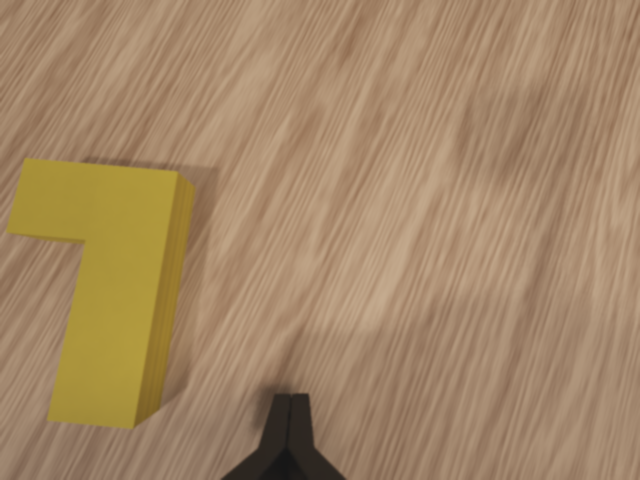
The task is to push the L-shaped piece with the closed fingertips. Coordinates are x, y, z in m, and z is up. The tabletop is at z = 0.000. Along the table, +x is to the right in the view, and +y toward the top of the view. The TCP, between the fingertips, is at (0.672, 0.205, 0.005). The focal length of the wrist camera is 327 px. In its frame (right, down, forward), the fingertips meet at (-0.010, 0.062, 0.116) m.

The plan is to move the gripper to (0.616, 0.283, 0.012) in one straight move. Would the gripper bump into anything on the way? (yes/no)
yes

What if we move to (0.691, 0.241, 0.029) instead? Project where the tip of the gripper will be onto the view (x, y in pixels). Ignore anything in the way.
(349, 314)

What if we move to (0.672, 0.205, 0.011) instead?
(291, 421)

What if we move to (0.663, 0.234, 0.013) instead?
(265, 333)

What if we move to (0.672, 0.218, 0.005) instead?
(293, 376)

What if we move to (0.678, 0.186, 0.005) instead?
(308, 474)
